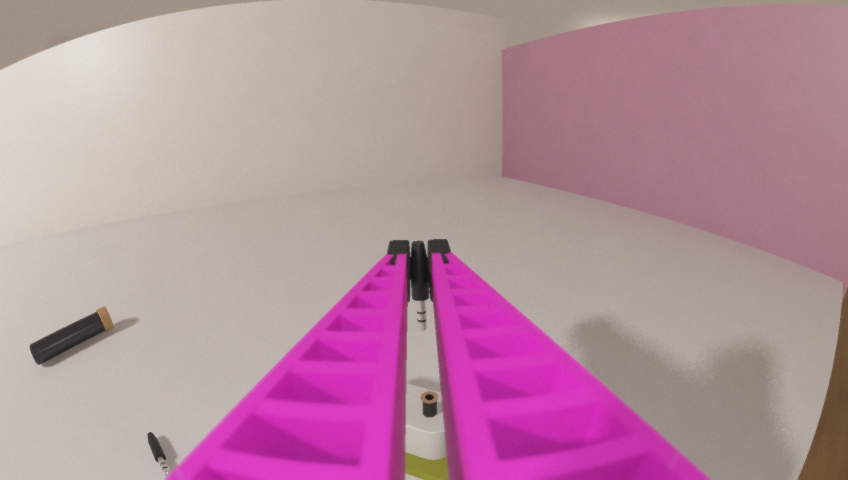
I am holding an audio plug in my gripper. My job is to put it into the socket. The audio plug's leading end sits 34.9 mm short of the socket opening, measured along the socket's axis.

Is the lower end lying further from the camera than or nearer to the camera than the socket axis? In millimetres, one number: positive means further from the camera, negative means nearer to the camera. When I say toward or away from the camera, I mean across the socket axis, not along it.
1.6
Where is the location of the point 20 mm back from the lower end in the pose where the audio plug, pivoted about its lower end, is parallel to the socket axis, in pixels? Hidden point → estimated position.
[421, 283]
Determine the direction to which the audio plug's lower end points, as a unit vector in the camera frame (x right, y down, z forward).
[0.04, 0.96, 0.27]
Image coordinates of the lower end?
[422, 329]
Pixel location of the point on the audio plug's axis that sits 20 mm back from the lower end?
[419, 282]
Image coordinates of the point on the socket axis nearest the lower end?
[428, 331]
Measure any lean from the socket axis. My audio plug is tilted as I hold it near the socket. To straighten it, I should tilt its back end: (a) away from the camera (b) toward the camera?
b
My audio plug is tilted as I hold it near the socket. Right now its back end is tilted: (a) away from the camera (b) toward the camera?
a
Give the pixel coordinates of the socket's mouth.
[429, 397]
